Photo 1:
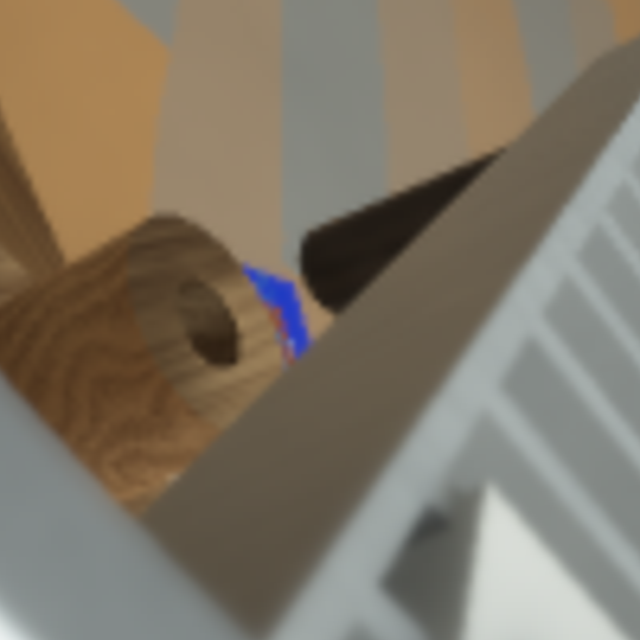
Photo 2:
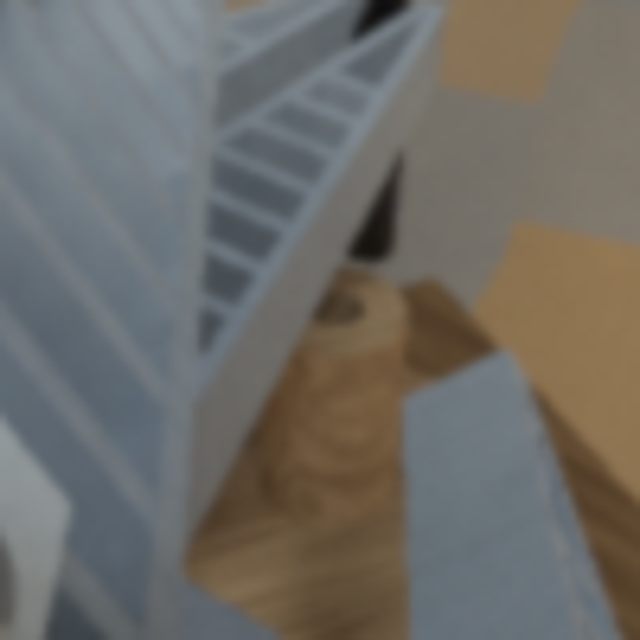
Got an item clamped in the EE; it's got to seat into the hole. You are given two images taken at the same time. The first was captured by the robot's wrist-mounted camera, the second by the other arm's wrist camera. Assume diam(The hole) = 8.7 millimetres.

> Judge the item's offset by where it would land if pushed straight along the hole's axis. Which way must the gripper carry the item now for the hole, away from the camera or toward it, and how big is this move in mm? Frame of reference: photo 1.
Toward the camera, 4 mm.
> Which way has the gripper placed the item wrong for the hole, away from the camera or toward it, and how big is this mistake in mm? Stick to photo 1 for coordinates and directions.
Away from the camera, 4 mm.
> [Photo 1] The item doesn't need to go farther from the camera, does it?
No, it doesn't.
